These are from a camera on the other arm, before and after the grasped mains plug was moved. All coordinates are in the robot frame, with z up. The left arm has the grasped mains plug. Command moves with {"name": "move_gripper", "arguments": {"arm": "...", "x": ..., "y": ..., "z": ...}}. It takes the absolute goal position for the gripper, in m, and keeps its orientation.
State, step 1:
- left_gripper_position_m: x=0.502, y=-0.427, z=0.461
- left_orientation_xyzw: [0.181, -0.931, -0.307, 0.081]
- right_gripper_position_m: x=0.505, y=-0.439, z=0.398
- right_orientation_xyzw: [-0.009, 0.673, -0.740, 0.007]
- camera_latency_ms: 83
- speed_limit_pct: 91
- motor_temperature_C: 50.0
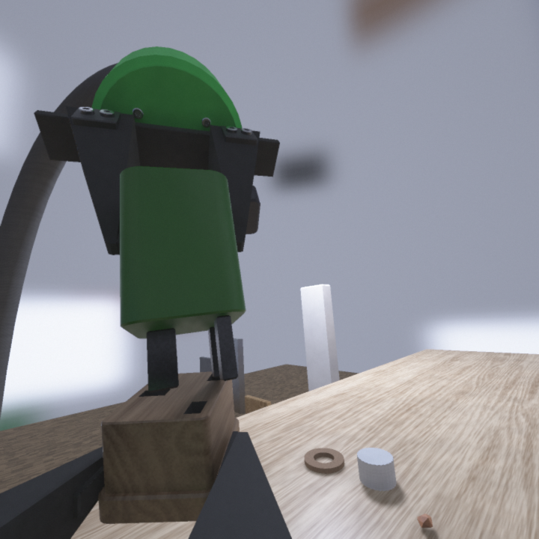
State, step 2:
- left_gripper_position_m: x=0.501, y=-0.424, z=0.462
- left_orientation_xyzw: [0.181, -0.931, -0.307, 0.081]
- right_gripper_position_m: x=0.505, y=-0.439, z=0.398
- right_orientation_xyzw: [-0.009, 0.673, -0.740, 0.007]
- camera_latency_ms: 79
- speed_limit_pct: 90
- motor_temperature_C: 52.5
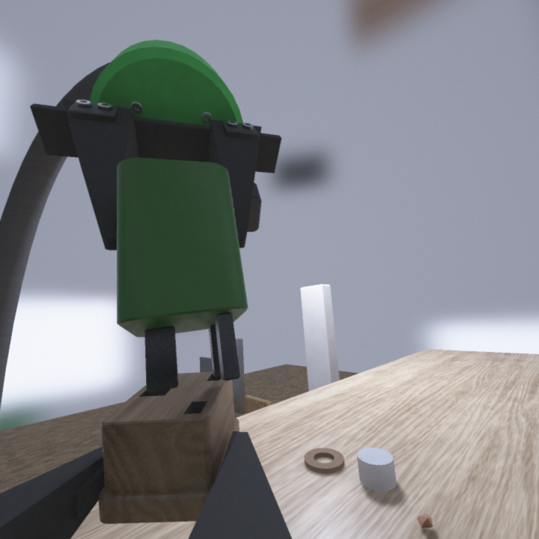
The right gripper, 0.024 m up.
{"name": "move_gripper", "arguments": {"arm": "right", "x": 0.505, "y": -0.439, "z": 0.422}}

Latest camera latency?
79 ms

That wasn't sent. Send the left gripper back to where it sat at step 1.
{"name": "move_gripper", "arguments": {"arm": "left", "x": 0.502, "y": -0.427, "z": 0.461}}
